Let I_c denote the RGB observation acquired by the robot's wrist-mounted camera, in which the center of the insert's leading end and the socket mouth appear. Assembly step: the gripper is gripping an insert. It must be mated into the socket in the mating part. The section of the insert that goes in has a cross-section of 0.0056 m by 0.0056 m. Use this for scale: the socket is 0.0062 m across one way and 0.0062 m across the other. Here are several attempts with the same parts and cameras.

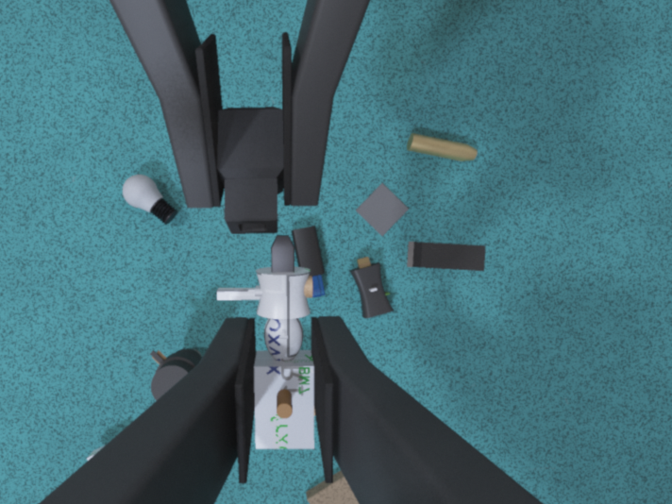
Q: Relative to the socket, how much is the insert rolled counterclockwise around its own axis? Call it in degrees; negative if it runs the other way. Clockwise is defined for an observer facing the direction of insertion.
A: 0.6

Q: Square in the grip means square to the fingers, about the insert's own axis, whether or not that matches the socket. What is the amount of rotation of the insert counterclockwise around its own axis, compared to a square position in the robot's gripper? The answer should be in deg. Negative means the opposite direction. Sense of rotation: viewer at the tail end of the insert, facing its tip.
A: 0.1

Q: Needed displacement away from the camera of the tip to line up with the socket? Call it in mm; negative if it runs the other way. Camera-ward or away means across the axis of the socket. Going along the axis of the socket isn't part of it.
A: -5
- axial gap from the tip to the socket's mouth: 1 mm

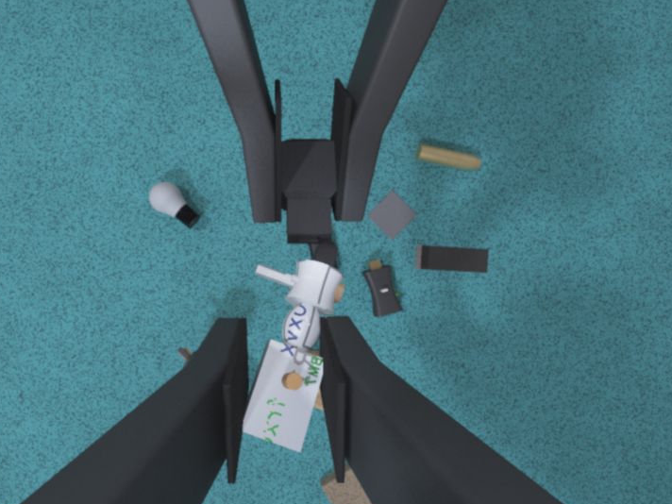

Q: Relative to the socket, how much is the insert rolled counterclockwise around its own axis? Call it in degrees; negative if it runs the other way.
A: -7.0

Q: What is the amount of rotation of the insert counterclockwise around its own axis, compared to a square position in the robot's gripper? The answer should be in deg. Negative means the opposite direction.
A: -9.4

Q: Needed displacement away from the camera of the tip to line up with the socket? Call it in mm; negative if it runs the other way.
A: -1
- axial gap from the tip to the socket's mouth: 1 mm

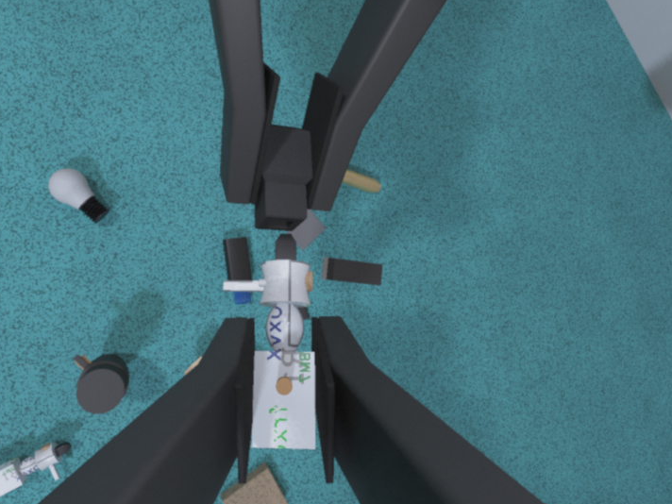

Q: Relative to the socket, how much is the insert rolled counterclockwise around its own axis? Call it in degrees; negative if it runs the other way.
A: 18.2

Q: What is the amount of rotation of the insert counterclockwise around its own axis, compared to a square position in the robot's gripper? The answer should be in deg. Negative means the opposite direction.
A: 0.0

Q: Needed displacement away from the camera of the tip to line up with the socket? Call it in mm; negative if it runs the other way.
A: 0
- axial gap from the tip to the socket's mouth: 3 mm

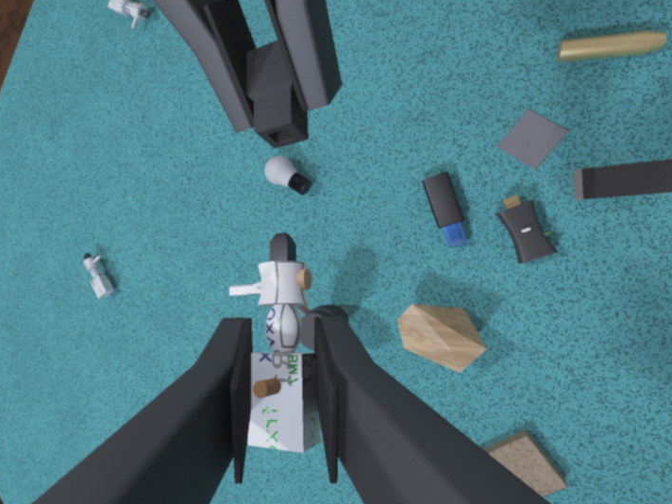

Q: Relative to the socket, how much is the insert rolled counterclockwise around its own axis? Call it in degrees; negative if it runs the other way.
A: 0.0

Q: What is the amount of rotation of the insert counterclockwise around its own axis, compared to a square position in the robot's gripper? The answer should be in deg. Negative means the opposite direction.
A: 27.3

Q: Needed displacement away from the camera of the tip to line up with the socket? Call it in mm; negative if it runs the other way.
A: 0
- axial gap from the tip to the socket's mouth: 29 mm

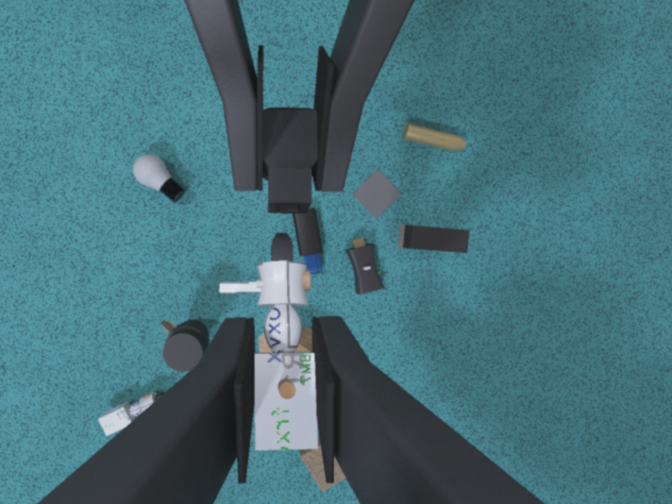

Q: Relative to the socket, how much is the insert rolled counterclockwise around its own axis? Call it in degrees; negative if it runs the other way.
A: -0.3

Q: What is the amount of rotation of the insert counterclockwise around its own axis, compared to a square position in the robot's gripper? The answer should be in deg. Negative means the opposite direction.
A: -3.3

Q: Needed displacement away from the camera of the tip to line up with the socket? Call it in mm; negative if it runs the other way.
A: 3
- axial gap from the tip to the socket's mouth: 8 mm

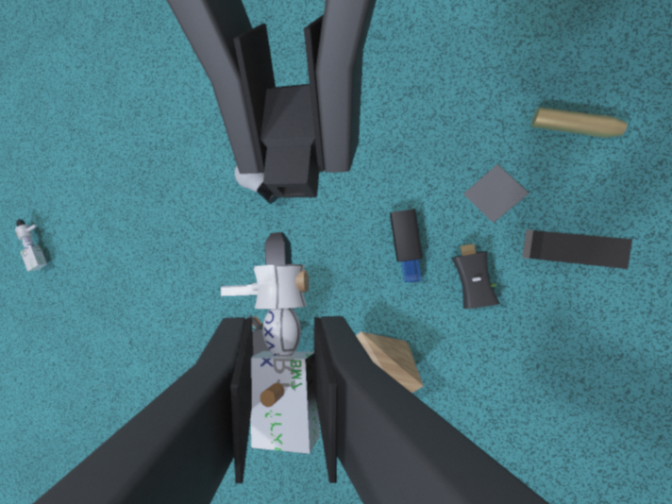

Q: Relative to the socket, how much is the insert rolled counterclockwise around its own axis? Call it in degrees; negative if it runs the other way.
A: 1.2

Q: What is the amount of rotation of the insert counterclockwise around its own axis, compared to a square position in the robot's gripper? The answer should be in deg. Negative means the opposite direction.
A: 18.5

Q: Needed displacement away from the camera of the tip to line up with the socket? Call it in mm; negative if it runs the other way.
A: 0
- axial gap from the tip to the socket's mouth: 12 mm

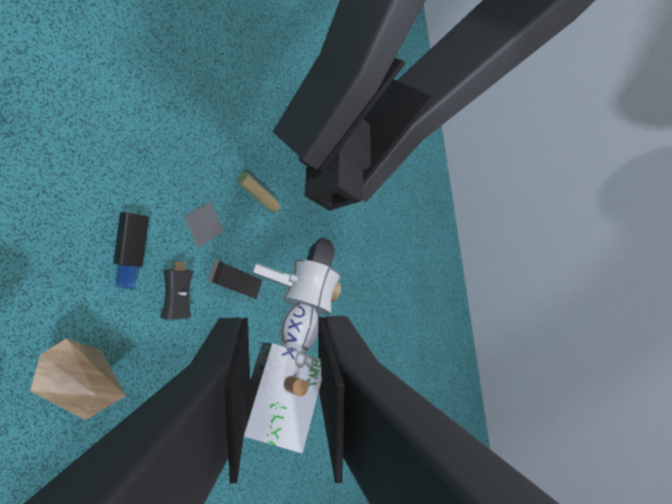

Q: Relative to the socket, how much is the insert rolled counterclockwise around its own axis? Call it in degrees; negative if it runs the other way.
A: 29.2

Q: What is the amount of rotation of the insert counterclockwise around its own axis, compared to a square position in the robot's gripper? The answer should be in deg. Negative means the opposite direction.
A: -17.8

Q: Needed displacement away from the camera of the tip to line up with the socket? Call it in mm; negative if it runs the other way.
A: -1
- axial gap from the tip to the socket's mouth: 12 mm
